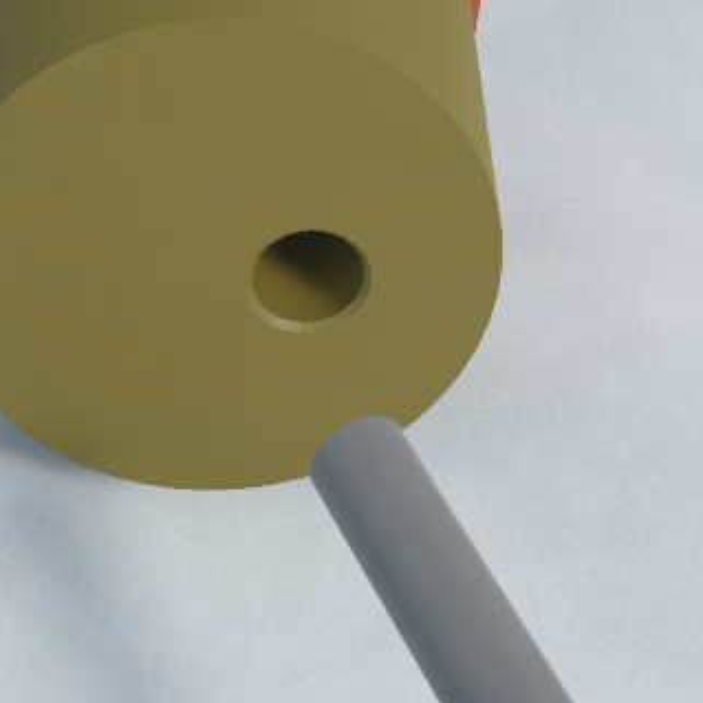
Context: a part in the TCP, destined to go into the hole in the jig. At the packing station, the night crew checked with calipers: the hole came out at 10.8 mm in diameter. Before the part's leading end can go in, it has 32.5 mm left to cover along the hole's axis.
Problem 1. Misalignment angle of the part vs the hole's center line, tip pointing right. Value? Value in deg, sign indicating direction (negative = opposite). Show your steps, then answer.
Tip at (355, 456)
20 mm back along its center line: (468, 641)
If it were straight, that would be at (368, 655)
The difference has a component of 101.6 px right
At about 13.76 px/mm, that's 101.6 / 13.76 = 7.4 mm
Its tail end leans asin(7.4 / 20) = 22° that way, so its tip points left
=> -22

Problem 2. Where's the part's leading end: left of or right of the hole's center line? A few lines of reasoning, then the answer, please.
Tip at (355, 456), hole at (308, 282)
Gap along the axis ≈ 32.5 mm
Pushed straight in, it lands at (339, 192)
Its miss has a component of 36.3 px right
Scale that way ≈ 10.82 px/mm
Offset = 36.3 / 10.82 = 3.4 mm
=> right

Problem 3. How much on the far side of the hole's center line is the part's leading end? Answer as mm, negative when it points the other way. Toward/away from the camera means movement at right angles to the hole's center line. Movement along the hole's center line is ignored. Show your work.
Tip at (355, 456), hole at (308, 282)
Gap along the axis ≈ 32.5 mm
Pushed straight in, it lands at (339, 192)
Its miss has a component of 86.6 px toward the camera
Scale that way ≈ 8.95 px/mm
Offset = 86.6 / 8.95 = 9.7 mm
=> -9.7

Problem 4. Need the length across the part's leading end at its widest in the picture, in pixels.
104 px

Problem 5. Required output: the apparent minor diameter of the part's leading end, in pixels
61 px

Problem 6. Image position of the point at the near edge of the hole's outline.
(305, 236)

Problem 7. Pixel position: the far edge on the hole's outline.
(310, 326)

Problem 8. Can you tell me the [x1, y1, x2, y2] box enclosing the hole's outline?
[252, 236, 364, 326]

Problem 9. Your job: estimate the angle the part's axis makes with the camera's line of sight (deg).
53°
